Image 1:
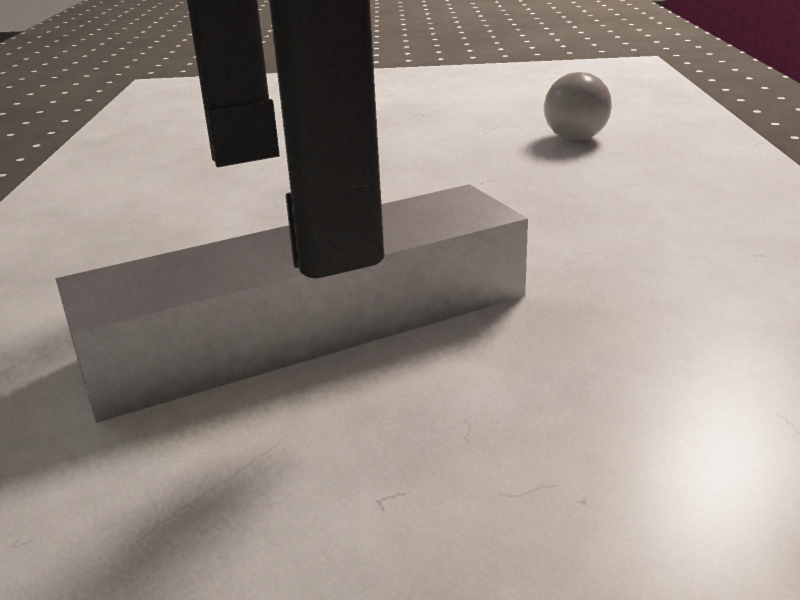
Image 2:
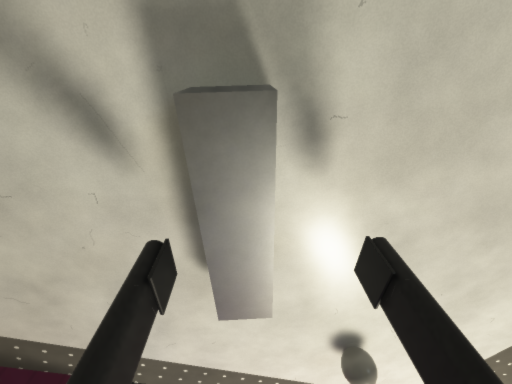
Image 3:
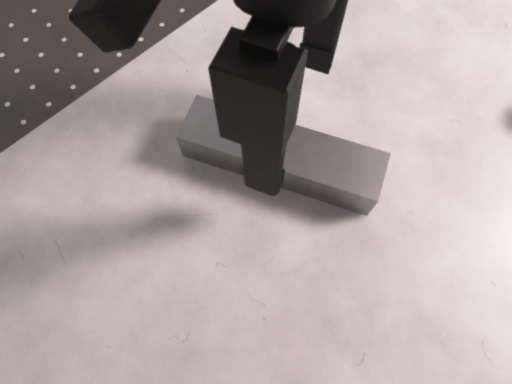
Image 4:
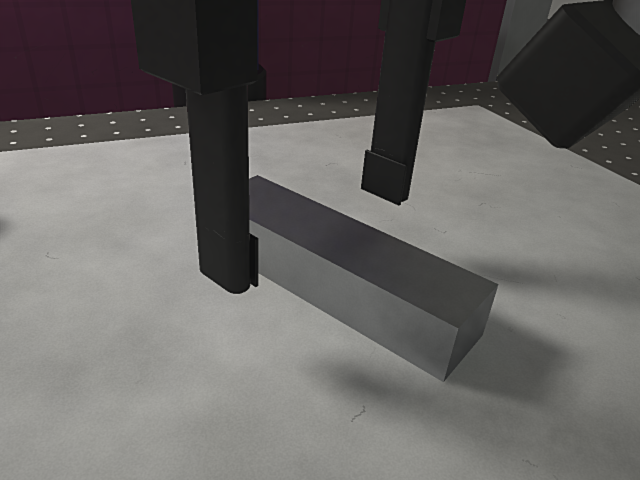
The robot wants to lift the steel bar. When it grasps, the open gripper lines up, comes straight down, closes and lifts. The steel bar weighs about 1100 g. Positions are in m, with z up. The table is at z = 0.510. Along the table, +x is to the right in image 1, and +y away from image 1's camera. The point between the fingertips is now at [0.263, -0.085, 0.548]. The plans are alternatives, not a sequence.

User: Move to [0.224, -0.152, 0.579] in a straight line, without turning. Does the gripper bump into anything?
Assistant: No

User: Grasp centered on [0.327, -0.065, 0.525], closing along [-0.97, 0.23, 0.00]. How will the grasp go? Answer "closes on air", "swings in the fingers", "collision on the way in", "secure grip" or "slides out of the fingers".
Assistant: slides out of the fingers

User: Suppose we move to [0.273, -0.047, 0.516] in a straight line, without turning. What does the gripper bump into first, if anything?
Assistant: The steel bar

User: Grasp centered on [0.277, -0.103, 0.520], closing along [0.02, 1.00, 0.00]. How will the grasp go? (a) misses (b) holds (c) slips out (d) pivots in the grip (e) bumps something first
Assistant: d

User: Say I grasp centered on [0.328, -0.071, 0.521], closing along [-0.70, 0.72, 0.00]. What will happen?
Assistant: It swings in the fingers, since they grip too far from its center of mass.

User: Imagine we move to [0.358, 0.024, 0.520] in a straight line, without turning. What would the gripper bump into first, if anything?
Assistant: The steel bar

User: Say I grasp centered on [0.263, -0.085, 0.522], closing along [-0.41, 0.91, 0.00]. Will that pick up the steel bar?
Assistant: Yes.

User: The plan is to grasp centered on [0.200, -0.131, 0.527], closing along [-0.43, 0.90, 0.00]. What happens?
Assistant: It swings in the fingers, since they grip too far from its center of mass.

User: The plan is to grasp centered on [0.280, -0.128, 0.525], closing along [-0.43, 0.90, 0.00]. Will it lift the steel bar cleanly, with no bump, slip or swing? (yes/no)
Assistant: no

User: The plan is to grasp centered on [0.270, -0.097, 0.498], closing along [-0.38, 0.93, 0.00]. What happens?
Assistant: A finger hits the table on the way in.
